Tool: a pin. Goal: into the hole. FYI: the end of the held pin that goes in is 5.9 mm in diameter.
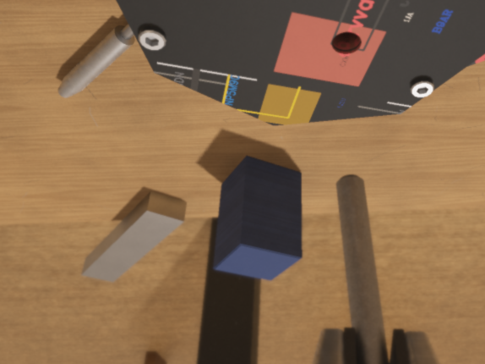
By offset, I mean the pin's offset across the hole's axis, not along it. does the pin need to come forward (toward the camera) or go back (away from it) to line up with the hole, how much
forward, 2.7 mm
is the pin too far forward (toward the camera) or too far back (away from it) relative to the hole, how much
too far back, 2.7 mm
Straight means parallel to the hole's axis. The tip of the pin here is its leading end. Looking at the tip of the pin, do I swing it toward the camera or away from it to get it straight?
Away
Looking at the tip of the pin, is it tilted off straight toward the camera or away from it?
Toward
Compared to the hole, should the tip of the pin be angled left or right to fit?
Right.
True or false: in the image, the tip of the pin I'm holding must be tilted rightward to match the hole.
True
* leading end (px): [349, 178]
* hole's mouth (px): [346, 43]
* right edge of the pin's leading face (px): [358, 177]
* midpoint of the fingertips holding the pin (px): [372, 345]
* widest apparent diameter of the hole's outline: 30 px
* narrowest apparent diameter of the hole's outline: 22 px
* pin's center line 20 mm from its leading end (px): [361, 273]
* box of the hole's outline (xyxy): [331, 31, 361, 54]
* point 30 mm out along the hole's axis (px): [354, 140]
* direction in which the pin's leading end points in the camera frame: [-0.09, -0.86, 0.50]
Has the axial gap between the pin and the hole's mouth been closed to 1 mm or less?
no
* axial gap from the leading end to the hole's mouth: 37.8 mm
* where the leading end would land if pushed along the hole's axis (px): [340, 51]
